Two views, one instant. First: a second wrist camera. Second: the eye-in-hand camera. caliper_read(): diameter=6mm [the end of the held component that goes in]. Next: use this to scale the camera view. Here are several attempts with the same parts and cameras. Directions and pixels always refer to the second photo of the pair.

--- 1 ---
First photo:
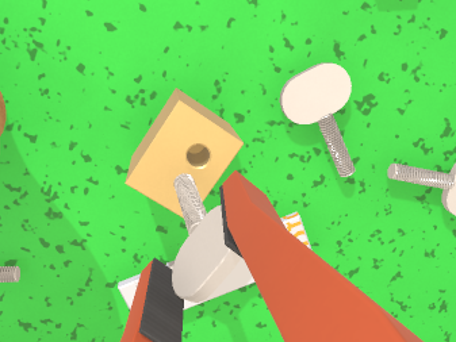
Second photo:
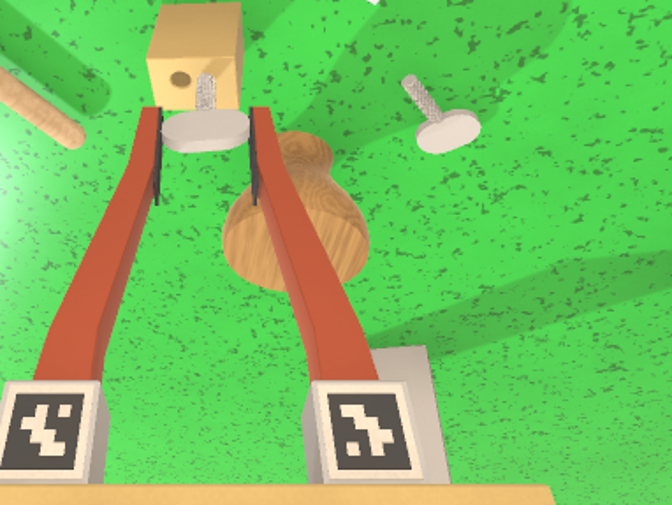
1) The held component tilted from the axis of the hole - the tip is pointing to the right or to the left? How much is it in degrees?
left, 3°
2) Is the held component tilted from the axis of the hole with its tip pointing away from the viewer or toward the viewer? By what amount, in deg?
away, 15°

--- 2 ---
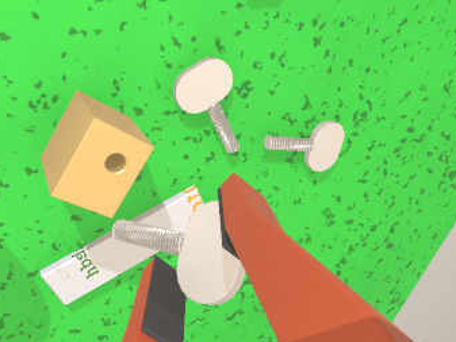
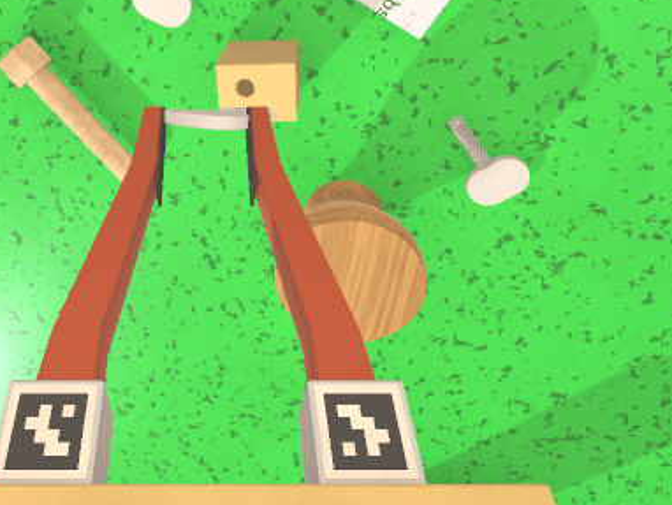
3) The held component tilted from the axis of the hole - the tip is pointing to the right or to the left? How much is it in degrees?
right, 31°
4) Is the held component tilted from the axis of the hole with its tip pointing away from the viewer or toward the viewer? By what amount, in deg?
away, 12°

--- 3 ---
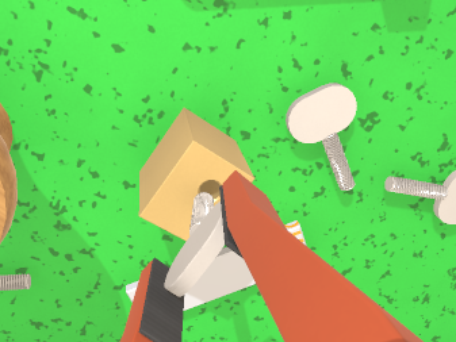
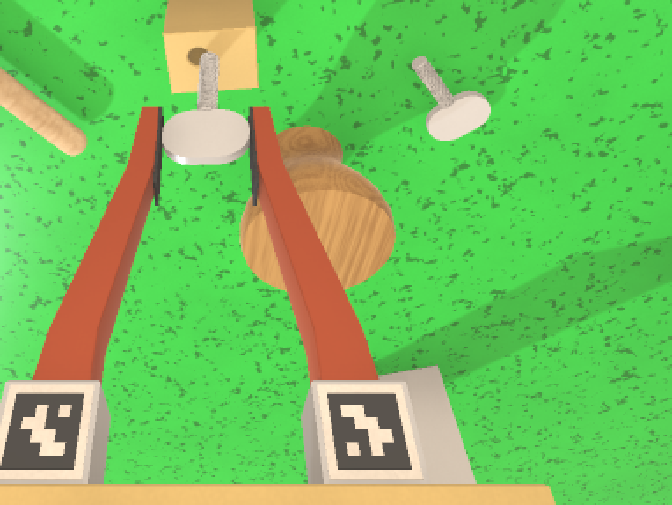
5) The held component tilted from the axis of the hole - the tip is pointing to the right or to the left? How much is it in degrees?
right, 1°
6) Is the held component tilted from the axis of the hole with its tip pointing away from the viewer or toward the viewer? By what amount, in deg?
toward, 12°

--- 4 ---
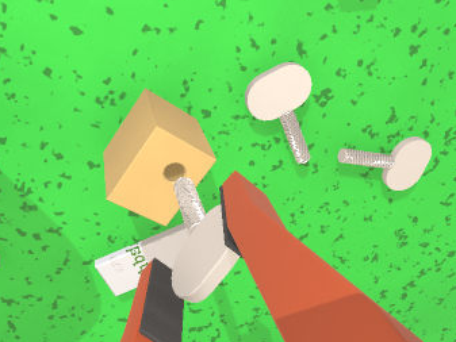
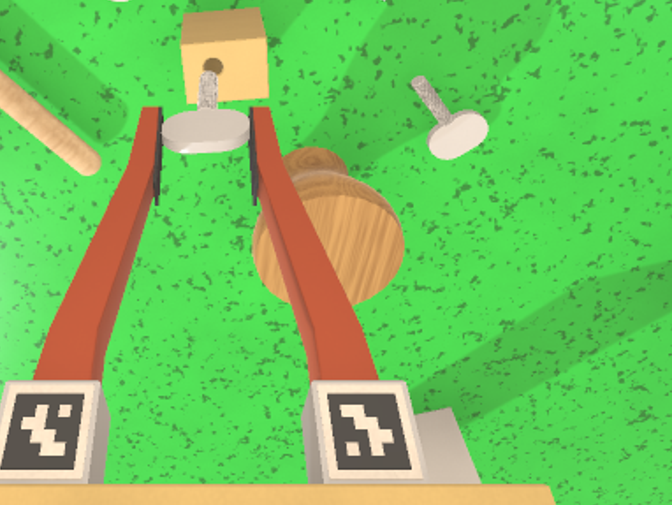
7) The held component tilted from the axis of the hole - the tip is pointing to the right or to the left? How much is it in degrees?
right, 2°
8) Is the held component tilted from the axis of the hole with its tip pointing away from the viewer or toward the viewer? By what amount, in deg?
toward, 2°

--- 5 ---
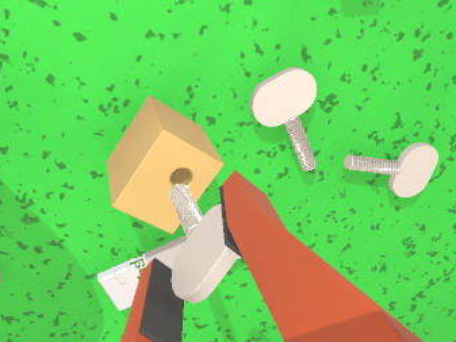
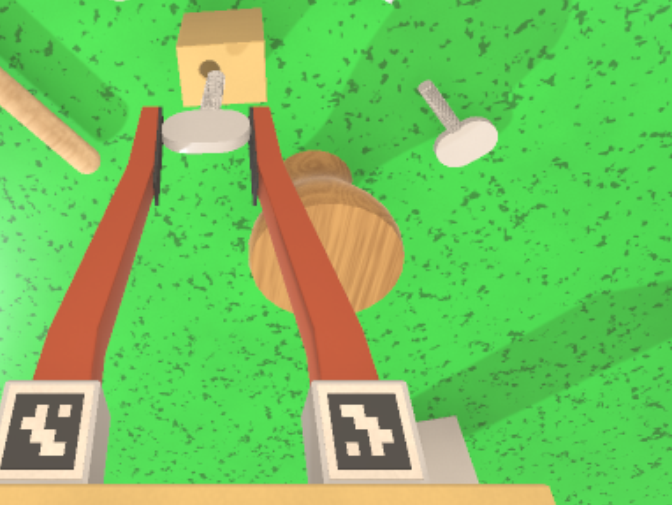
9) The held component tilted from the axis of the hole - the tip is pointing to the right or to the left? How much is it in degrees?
right, 3°
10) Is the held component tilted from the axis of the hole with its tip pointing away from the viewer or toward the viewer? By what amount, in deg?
toward, 2°
